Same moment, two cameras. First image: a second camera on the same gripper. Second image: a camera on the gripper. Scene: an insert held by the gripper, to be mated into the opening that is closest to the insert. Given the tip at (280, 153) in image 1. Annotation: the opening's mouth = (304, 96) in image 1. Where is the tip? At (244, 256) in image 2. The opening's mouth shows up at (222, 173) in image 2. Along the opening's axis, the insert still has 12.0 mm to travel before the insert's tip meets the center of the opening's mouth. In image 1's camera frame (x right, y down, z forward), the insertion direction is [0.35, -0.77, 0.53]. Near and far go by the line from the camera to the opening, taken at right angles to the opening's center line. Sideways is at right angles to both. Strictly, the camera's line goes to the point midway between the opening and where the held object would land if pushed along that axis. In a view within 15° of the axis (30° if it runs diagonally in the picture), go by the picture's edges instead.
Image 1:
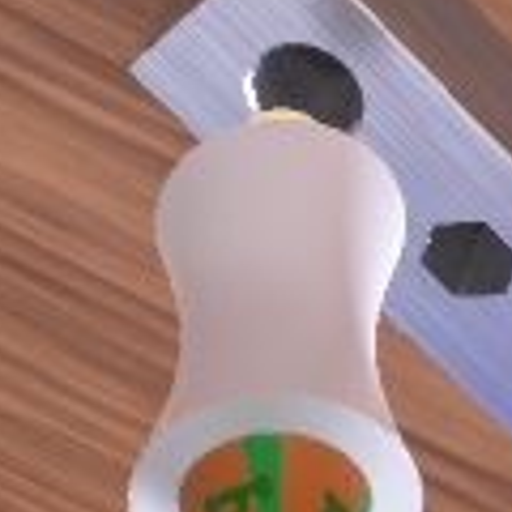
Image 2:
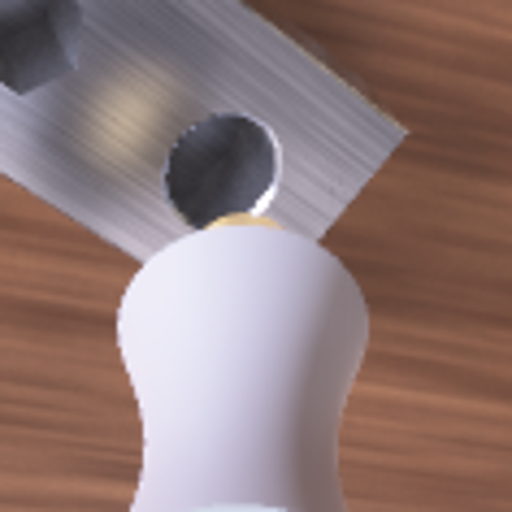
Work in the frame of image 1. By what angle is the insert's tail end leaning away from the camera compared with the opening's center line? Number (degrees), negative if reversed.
-12
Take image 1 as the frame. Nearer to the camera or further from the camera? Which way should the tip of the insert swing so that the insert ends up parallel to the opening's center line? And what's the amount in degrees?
12 degrees nearer
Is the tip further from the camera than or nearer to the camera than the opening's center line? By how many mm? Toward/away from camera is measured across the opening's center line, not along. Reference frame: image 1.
3 mm nearer
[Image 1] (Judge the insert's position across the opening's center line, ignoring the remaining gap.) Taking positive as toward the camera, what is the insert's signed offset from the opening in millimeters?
+3 mm
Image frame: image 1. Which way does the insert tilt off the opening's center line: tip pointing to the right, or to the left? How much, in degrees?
15 degrees left
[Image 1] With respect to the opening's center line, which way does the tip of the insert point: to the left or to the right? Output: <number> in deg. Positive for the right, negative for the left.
-15
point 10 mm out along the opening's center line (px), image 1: (272, 158)
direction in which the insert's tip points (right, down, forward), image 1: [0.05, -0.76, 0.65]
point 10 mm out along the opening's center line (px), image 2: (253, 219)
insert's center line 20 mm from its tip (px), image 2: (241, 389)
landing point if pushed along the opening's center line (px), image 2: (208, 199)
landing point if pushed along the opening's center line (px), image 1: (319, 78)
